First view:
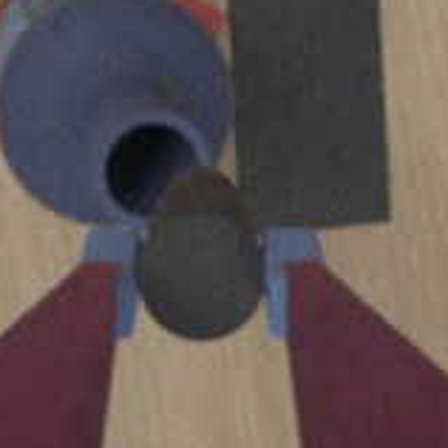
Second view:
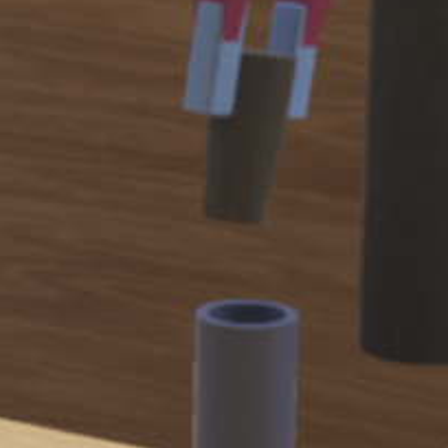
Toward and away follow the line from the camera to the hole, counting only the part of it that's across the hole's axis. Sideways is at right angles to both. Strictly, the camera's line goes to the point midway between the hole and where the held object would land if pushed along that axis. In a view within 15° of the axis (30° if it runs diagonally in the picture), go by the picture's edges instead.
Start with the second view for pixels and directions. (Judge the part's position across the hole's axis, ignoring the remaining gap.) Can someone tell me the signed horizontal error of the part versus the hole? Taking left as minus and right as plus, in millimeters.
-3.4 mm

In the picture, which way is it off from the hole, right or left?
left

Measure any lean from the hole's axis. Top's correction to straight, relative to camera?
7.7° toward the camera.

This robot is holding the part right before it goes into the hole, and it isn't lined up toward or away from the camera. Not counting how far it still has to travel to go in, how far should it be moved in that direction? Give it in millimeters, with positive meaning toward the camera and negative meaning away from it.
-3.3 mm

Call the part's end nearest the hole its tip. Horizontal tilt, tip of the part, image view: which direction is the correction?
Right
